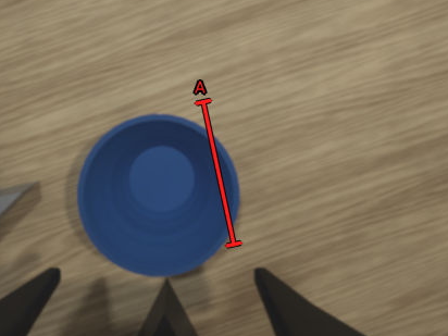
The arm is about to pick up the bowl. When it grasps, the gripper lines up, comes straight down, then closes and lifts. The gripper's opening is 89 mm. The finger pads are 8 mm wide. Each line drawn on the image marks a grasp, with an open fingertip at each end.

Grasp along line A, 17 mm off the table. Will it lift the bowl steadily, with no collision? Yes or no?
No
